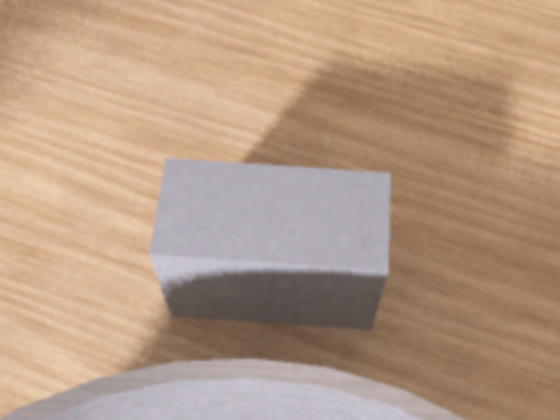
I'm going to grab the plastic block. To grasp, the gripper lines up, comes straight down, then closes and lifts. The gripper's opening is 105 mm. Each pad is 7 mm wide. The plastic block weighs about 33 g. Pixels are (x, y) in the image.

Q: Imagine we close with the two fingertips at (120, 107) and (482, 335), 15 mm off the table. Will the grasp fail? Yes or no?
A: Yes
